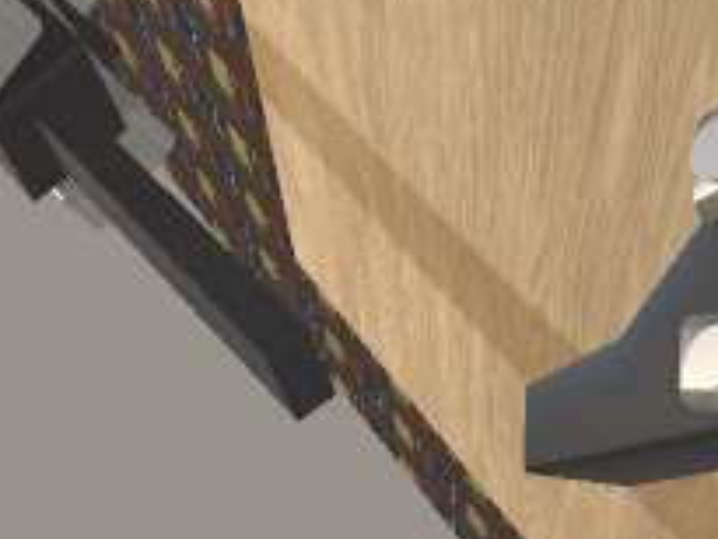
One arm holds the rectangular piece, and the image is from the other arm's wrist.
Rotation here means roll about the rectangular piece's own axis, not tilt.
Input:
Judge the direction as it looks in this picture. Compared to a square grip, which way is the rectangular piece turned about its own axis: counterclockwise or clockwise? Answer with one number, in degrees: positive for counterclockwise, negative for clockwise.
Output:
-17

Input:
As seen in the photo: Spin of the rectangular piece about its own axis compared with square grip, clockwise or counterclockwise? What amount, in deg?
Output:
17° clockwise

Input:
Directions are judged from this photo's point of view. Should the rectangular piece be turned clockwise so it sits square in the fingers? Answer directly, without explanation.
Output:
no
